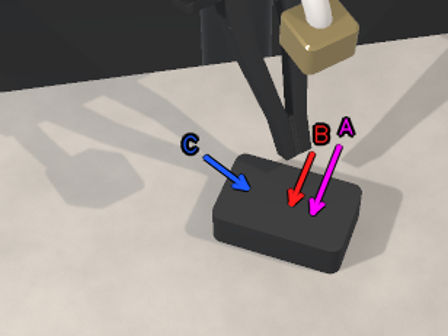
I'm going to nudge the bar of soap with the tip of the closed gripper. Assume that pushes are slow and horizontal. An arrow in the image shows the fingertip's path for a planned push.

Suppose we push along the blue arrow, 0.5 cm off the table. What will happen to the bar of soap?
It slides along with almost no turn.
